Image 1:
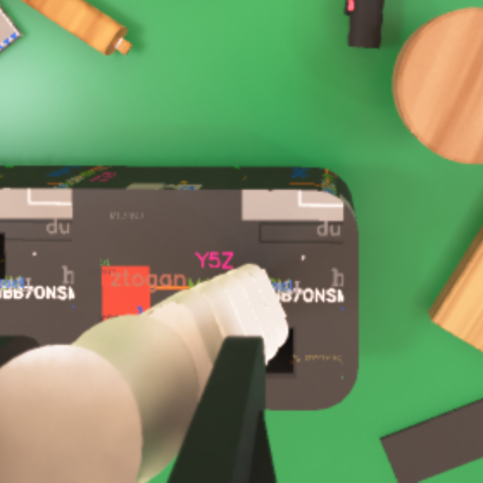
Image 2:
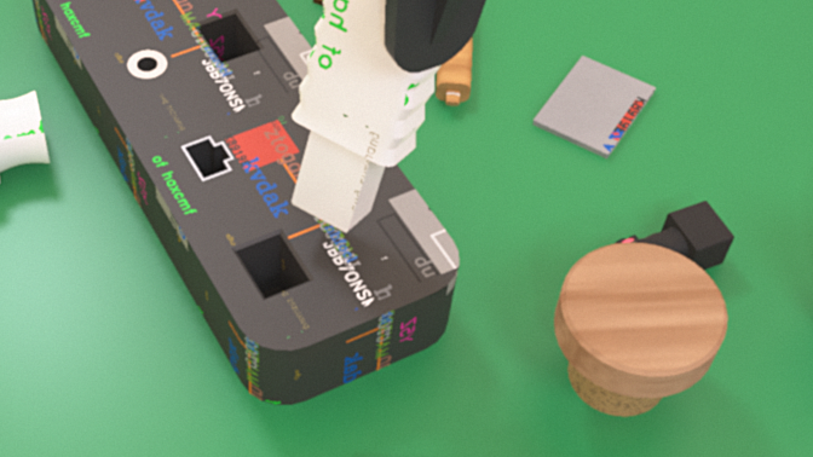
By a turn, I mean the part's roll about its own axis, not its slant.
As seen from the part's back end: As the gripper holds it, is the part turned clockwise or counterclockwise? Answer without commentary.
counterclockwise
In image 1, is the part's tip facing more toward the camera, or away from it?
away
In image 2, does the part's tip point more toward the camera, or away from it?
away
